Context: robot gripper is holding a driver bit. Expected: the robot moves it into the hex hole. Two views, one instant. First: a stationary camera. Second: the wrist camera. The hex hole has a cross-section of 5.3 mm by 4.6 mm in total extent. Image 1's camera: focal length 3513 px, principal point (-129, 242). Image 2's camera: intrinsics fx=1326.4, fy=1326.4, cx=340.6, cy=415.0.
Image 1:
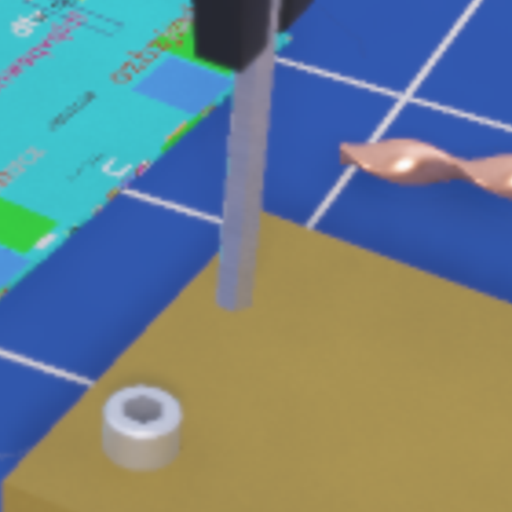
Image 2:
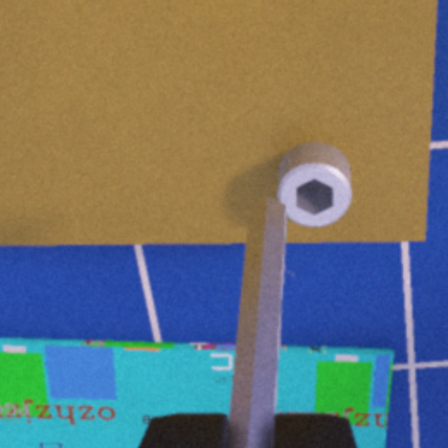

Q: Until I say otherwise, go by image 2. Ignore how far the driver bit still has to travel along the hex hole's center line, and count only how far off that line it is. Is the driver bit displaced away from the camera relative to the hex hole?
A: No
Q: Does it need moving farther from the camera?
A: Yes.
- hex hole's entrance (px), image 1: (143, 409)
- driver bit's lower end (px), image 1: (233, 301)
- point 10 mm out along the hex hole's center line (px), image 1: (147, 342)
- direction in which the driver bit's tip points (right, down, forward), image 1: [-0.01, 0.80, 0.60]
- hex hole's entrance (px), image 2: (314, 197)
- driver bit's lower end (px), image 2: (268, 212)
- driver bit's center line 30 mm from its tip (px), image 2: (254, 389)
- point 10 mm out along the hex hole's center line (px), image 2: (314, 243)
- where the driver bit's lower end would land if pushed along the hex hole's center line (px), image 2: (271, 138)
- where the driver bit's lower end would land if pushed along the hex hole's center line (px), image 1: (225, 410)
